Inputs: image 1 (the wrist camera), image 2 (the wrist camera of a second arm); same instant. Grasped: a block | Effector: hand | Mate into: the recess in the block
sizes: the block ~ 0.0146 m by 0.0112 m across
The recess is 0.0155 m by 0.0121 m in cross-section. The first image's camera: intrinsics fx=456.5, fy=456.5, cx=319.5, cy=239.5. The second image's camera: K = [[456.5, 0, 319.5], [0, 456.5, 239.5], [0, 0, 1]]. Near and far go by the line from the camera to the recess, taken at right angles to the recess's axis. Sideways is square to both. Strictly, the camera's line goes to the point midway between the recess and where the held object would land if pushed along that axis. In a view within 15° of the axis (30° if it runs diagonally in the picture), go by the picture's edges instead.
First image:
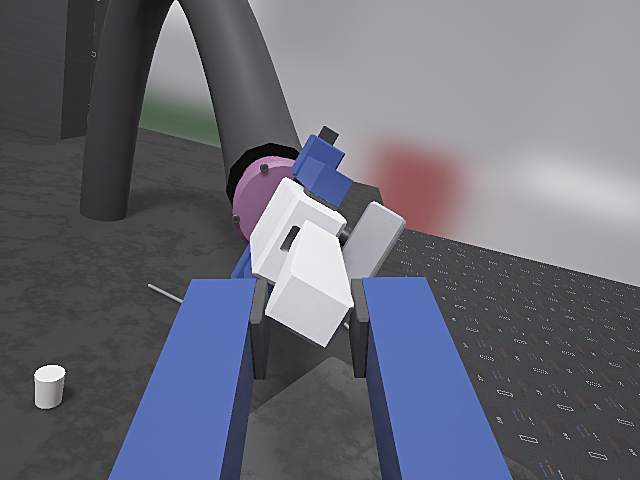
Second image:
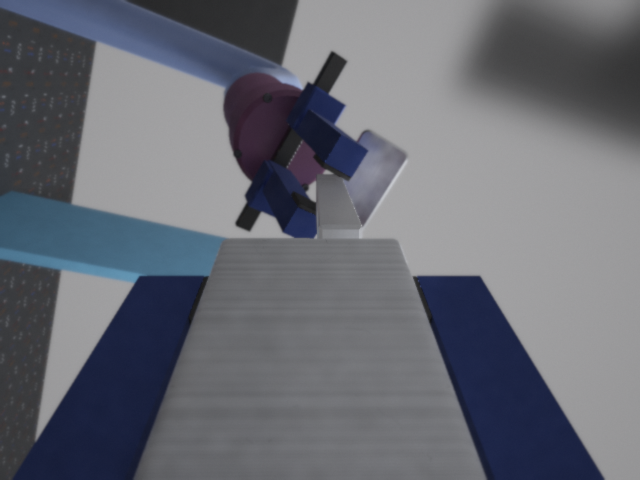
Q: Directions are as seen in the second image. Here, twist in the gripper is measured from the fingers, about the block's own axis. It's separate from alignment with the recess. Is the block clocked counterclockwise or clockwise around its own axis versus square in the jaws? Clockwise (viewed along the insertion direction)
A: clockwise
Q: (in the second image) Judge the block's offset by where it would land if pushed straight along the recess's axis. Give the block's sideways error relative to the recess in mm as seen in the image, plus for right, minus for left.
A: +5.9 mm
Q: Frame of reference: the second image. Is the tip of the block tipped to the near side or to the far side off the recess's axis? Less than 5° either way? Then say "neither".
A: near side
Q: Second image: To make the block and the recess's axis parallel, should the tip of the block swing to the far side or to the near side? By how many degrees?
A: far side, 11.1°
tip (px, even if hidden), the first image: x=315, y=241
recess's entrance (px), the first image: x=302, y=245
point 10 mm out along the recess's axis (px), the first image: x=305, y=252
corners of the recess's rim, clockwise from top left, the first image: x=293, y=224, x=325, y=241, x=311, y=266, x=279, y=249
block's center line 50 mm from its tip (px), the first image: x=312, y=268
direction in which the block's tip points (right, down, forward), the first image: [0.00, -0.15, 0.99]
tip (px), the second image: x=340, y=253
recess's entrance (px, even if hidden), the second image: x=317, y=280
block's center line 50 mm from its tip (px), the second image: x=332, y=210
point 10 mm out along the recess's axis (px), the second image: x=317, y=259
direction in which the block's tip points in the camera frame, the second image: [0.02, 0.28, -0.96]
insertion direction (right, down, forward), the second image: [0.02, 0.46, -0.89]
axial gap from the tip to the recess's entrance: 12.2 mm
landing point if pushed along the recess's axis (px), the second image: x=343, y=279
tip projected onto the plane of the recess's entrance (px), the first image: x=310, y=233
